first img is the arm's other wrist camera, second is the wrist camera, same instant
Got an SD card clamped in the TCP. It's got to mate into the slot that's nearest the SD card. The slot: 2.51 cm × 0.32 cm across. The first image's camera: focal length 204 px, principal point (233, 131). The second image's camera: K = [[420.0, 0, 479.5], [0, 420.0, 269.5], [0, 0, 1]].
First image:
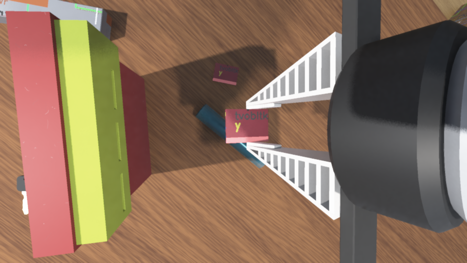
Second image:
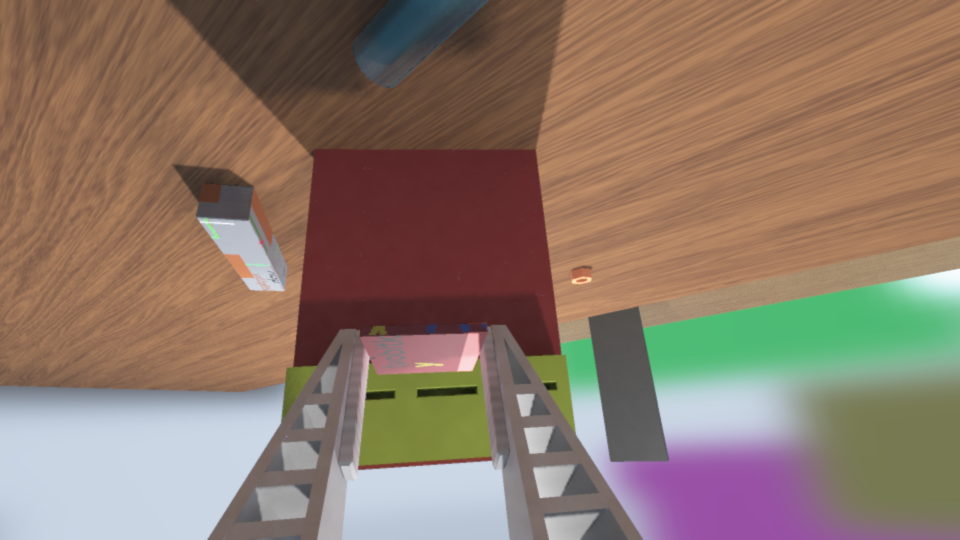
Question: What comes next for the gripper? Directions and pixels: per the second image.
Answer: Tilt the SD card's back end 5° toward the bottom of the picture, pivoting on its leading end. Shift the SD card 6 mm to the right and 1 mm toward the top of the picture. Then slide it straight in.
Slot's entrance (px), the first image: (118, 141)
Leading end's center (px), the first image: (225, 126)
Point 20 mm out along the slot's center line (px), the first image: (150, 139)
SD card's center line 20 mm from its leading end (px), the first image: (252, 125)
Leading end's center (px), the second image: (425, 368)
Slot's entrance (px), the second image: (447, 391)
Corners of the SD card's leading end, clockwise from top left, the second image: (377, 366), (471, 362), (472, 370), (377, 374)
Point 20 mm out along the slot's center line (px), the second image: (447, 386)
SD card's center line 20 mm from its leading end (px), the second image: (425, 346)
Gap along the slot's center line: 72 mm
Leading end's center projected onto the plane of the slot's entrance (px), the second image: (432, 392)
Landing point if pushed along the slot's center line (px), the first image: (117, 132)
